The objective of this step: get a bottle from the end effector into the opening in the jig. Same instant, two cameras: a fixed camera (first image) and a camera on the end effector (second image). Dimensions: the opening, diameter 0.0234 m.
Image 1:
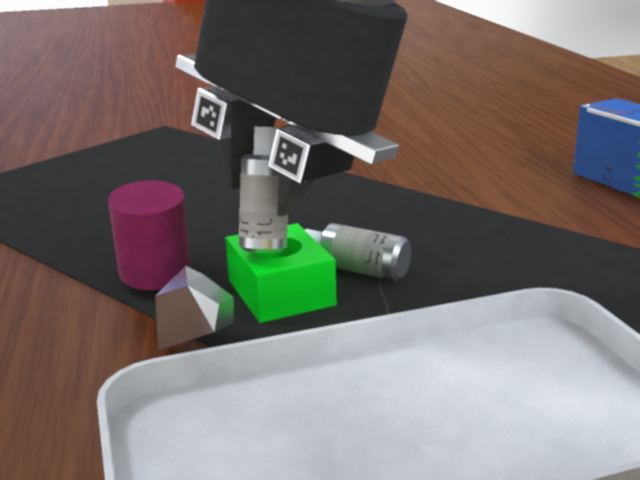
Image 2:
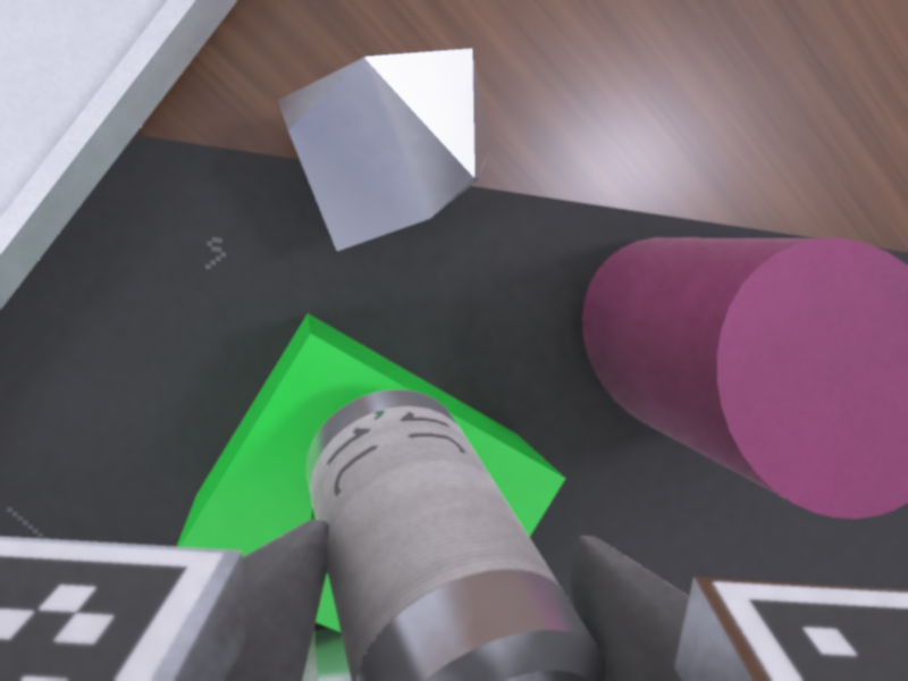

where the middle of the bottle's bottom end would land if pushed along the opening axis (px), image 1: [263, 257]
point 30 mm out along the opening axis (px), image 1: [273, 185]
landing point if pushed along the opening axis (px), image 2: [379, 441]
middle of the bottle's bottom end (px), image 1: [262, 250]
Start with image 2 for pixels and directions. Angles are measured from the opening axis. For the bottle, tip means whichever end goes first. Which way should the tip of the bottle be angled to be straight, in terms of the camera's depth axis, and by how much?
Away from the camera, 17°
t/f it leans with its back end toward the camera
false
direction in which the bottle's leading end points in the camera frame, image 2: [-0.34, -0.42, 0.84]
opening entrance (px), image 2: [391, 518]
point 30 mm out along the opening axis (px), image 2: [434, 647]
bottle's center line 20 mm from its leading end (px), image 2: [425, 552]
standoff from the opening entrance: 4 mm
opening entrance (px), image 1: [276, 246]
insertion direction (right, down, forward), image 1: [0.03, 0.91, 0.41]
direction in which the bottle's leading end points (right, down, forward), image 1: [-0.04, 0.99, 0.12]
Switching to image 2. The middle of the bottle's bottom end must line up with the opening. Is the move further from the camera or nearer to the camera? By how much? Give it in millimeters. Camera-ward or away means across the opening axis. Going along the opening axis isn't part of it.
12 mm further
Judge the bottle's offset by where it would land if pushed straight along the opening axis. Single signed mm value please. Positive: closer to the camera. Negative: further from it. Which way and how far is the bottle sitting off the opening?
12
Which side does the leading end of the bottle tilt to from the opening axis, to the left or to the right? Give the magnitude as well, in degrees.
1° left
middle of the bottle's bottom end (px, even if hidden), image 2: [382, 449]
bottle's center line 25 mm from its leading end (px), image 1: [264, 194]
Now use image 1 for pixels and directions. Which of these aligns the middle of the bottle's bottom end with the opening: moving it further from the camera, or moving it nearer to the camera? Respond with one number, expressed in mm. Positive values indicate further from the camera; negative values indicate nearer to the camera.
10
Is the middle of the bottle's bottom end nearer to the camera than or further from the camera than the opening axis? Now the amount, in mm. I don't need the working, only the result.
10 mm nearer
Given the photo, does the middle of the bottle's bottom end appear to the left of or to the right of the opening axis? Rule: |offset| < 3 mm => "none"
left
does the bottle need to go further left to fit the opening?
no
